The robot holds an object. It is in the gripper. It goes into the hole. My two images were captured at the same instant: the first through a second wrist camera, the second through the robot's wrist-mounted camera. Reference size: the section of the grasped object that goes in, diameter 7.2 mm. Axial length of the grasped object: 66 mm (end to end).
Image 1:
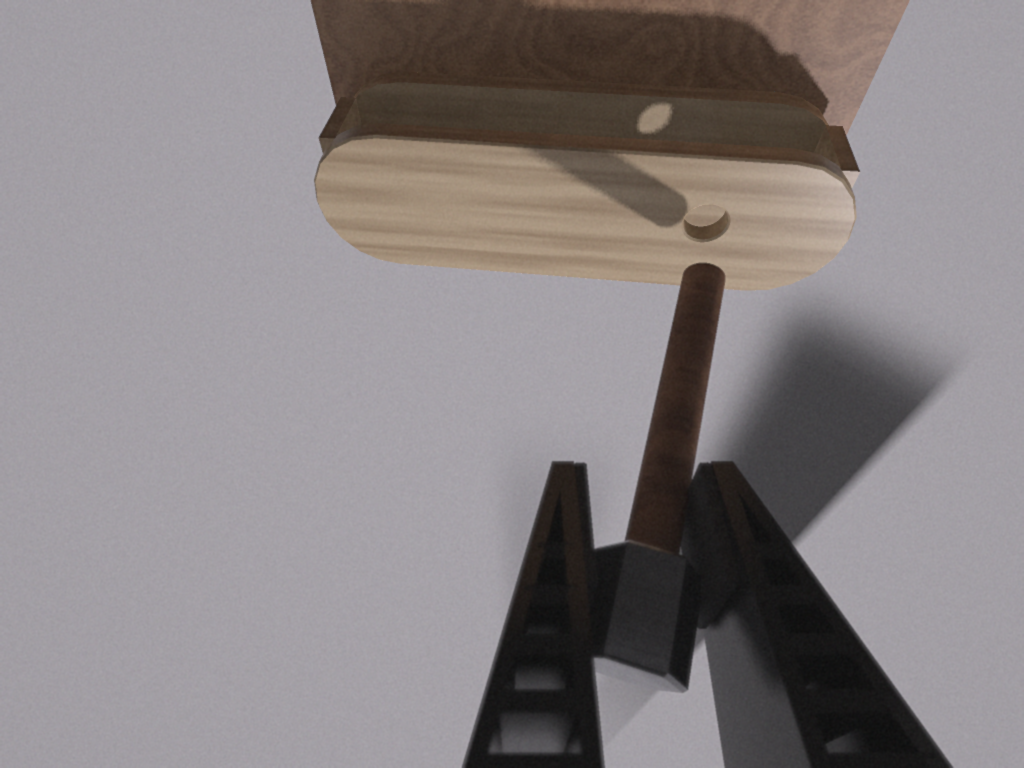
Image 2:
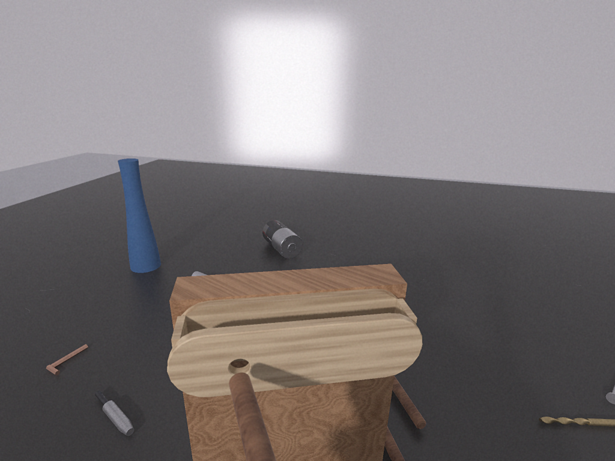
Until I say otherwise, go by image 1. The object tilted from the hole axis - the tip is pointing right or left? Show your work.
Tip at [704, 273]
50 mm back along its center line: [652, 544]
If it were straight, that would be at [733, 547]
The difference has a component of 82.0 px left
At about 8.02 px/mm, that's 82.0 / 8.02 = 10.2 mm
Its back end leans asin(10.2 / 50) = 12° that way, so its tip points right
So: right
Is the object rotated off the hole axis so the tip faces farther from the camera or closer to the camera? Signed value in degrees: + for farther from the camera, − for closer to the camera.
-1
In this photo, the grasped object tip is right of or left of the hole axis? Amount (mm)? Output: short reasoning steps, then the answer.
Tip at [704, 273], hole at [705, 223]
Gap along the axis ≈ 9.5 mm
Pushed straight in, it lands at [700, 238]
Its miss has a component of 6.4 px left
Scale that way ≈ 5.84 px/mm
Offset = 6.4 / 5.84 = 1.1 mm
So: 1.1 mm left
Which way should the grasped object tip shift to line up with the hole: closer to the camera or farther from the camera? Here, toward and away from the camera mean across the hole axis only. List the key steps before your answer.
Image 1: tip at [704, 273], hole at [705, 223]
Image 2: tip at [239, 379], hole at [239, 367]
Let g be the gap along the axis, d the offset away from image 1's camera, and s the offset to the right in image 1
s ≈ -1.1 mm
In image 1 it looks 8.4 mm out along the axis: 0.63 g + 0.78 d + 0.01 s = 8.4
In image 2 it looks 3.9 mm out along the axis: 0.67 g - 0.69 d + 0.27 s = 3.9
Solving: g = 9.5 mm, d = 3.1 mm
So: closer
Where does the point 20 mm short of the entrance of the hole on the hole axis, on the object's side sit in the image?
[714, 303]
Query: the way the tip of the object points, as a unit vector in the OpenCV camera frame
[0.30, -0.81, 0.50]
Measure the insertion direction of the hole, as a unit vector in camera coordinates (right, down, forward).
[0.12, -0.79, 0.60]
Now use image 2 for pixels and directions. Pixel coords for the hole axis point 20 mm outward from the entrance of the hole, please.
[239, 412]
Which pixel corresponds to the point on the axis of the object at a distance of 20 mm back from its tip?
[251, 423]
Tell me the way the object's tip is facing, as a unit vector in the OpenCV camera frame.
[-0.35, -0.28, 0.90]
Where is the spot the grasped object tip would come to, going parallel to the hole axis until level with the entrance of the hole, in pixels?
[239, 360]
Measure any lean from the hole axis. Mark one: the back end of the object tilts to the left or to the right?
right
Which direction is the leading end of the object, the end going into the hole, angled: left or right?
left
